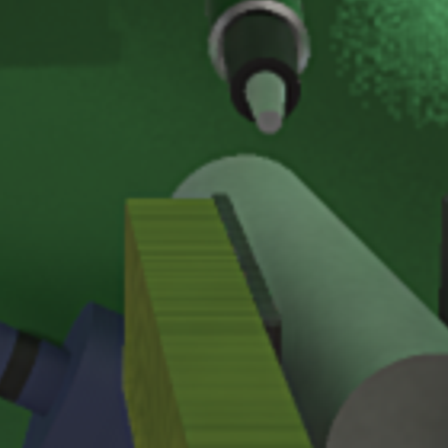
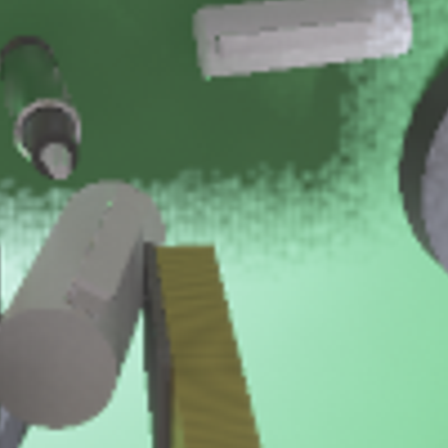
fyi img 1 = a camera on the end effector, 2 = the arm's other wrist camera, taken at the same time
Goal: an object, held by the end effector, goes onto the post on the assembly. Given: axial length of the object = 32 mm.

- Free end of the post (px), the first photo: (269, 121)
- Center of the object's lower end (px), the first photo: (236, 230)
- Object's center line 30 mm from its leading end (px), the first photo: (410, 434)
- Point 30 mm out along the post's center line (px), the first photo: (292, 287)
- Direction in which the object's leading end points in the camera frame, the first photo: [-0.19, -0.22, 0.96]
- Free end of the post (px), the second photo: (60, 172)
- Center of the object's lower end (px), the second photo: (112, 231)
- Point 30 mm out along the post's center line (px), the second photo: (89, 261)
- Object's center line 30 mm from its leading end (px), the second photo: (53, 361)
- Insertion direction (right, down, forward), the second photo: [-0.09, -0.10, 0.99]
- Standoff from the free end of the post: 21.5 mm
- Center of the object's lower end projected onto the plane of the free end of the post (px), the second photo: (89, 171)
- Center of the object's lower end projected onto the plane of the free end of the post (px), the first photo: (227, 119)
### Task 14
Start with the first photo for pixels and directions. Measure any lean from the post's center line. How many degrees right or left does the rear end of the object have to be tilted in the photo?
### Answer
16° left.
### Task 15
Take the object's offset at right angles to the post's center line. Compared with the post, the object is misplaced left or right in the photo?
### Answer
Left
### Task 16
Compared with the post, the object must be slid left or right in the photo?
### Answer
Right
